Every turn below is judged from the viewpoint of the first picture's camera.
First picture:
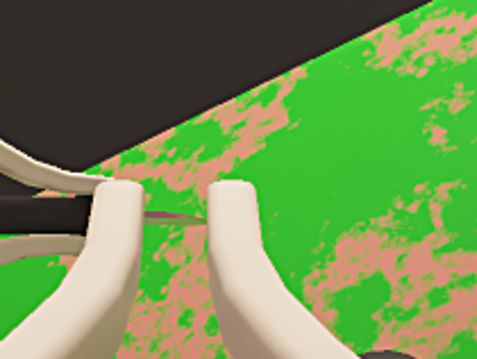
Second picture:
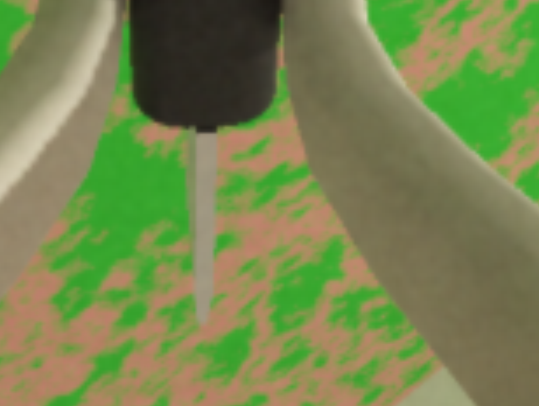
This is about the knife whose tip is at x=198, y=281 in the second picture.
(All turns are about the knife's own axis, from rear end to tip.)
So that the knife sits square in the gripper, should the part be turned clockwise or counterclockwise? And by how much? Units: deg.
4.6° counterclockwise
